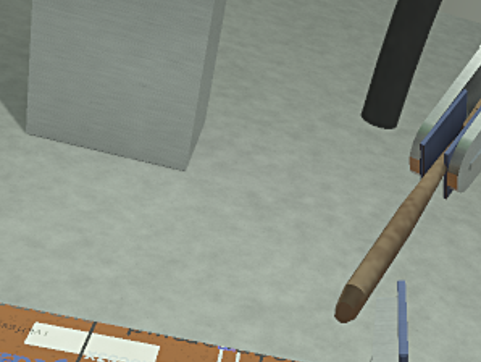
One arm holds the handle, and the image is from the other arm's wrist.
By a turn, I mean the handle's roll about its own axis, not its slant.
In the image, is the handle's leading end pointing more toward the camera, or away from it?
toward
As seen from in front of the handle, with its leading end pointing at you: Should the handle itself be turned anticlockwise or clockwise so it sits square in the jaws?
anticlockwise
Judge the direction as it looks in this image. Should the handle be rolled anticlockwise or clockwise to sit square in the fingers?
anticlockwise
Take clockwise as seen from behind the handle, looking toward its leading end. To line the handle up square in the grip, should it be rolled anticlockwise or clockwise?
clockwise
